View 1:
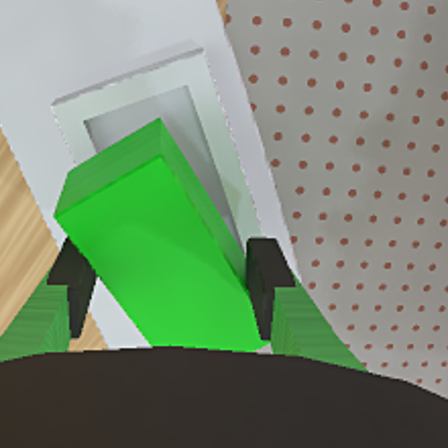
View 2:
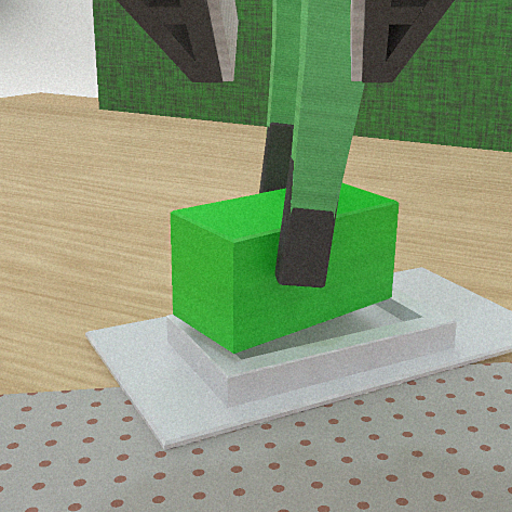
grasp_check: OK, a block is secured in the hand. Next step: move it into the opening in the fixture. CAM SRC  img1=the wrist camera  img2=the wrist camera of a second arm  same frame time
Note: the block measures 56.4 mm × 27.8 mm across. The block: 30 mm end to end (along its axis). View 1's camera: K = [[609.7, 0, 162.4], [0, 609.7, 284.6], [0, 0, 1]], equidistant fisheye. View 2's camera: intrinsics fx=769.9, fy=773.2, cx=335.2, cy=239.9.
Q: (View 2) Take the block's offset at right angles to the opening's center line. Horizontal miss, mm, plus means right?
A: -7 mm

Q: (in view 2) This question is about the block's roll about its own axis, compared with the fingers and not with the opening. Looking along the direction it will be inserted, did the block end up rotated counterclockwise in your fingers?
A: Yes

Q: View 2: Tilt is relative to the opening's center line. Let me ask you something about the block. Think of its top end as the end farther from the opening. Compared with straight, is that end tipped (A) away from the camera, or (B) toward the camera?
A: B

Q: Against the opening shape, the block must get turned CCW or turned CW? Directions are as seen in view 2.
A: CW
